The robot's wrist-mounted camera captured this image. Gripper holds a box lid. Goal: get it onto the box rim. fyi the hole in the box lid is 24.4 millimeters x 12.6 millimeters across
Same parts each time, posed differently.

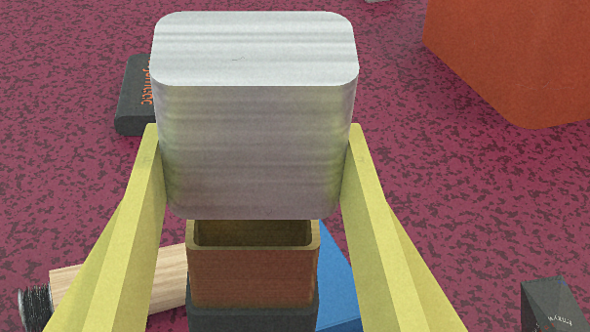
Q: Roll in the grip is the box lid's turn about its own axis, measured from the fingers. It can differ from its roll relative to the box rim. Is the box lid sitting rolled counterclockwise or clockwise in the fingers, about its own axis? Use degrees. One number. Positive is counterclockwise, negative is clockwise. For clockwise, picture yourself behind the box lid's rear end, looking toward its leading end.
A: 0.0

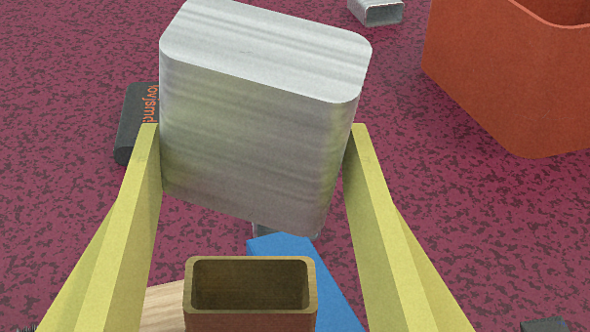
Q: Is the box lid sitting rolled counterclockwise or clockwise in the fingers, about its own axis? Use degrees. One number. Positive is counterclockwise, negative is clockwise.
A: -17.7

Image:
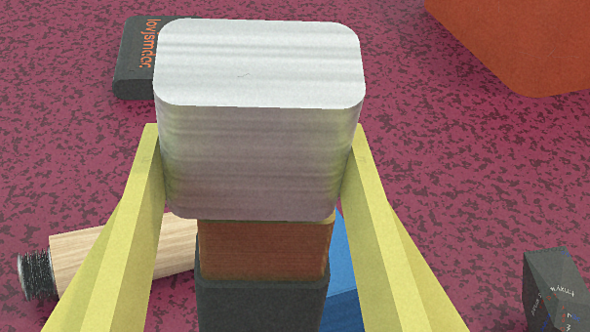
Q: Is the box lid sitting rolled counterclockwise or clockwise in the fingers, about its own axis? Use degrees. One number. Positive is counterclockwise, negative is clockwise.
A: -0.1

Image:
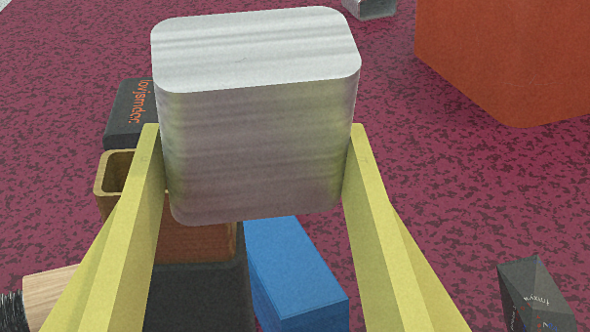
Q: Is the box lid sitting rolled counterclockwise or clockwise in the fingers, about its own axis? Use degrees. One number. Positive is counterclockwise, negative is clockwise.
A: 7.7

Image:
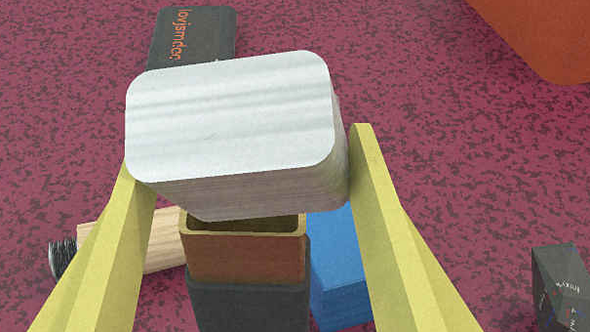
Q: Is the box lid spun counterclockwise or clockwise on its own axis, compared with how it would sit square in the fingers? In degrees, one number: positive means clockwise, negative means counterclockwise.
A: -2.8
